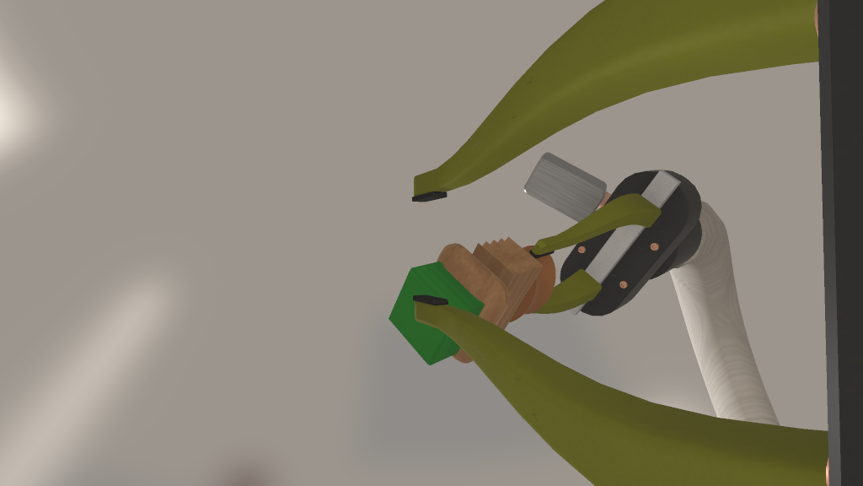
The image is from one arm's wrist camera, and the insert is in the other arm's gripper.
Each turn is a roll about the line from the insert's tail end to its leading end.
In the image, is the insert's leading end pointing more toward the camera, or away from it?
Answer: Toward
